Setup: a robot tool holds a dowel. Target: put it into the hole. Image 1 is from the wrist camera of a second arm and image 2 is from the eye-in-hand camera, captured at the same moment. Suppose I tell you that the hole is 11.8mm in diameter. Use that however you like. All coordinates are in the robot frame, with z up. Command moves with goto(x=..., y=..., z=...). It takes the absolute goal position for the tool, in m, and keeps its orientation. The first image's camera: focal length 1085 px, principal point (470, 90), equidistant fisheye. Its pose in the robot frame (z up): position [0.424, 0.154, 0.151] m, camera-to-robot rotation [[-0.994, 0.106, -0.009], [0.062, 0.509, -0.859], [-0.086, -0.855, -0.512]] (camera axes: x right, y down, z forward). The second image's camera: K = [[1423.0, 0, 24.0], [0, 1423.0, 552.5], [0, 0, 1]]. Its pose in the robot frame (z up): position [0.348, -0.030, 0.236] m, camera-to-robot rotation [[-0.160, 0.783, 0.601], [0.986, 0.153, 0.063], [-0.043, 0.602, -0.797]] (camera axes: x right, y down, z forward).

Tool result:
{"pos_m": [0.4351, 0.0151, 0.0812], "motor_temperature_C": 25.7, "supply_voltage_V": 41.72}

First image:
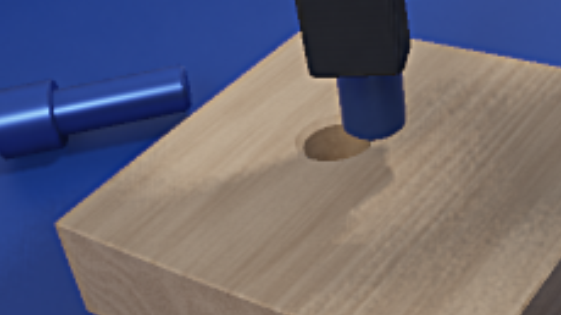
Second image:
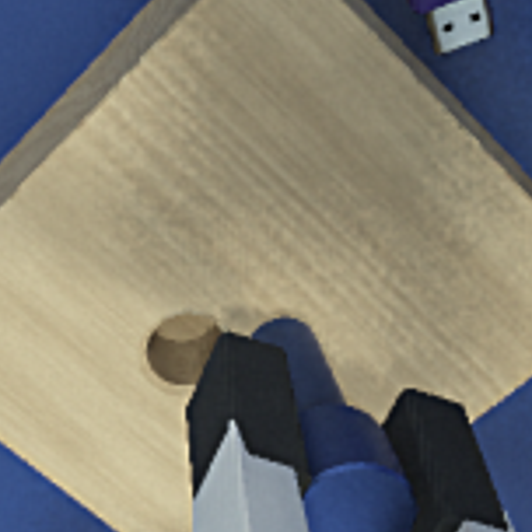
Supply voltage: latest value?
41.72 V

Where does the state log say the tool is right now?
[0.4351, 0.0151, 0.0812]

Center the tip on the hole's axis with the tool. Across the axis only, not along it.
goto(x=0.4429, y=0.0044, z=0.0812)
